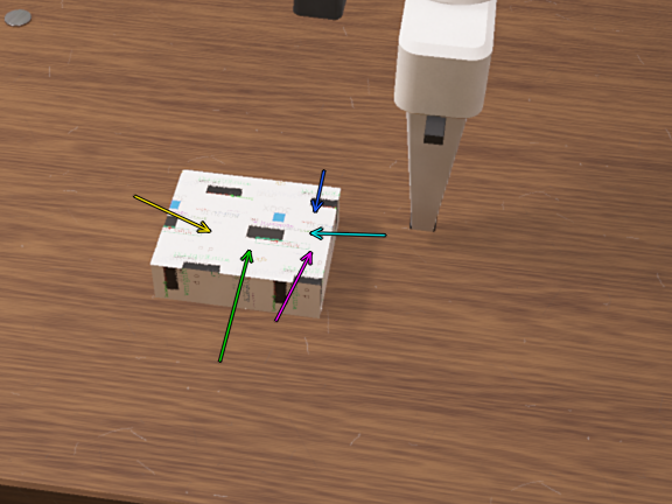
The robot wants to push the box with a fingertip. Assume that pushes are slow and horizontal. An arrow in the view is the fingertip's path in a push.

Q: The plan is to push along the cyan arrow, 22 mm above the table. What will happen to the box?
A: It slides along with almost no turn.
